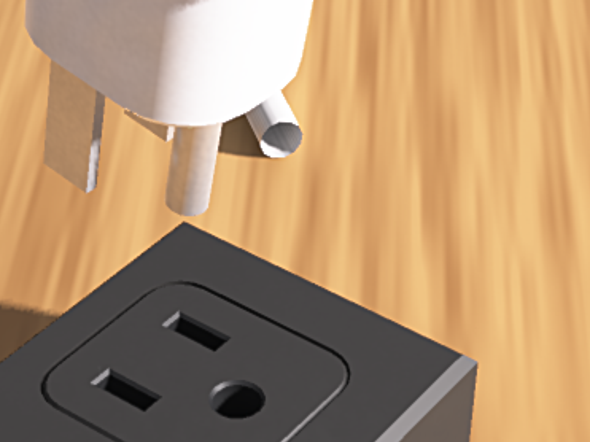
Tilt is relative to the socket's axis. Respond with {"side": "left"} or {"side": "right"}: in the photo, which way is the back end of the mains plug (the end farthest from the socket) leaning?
{"side": "right"}

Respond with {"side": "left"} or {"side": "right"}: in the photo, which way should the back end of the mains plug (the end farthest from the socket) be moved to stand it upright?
{"side": "left"}

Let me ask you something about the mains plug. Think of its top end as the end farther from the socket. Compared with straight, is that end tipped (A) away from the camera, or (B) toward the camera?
B

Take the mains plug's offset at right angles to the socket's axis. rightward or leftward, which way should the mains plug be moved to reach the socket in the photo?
rightward

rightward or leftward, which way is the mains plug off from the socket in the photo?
leftward

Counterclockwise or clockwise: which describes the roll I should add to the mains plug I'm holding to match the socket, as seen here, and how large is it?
Counterclockwise, 2°.

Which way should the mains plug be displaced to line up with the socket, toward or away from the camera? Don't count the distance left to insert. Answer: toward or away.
toward

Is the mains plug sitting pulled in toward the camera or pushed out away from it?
Pushed out away from the camera, 6.5 mm.

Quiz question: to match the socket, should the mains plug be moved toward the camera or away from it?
Toward it
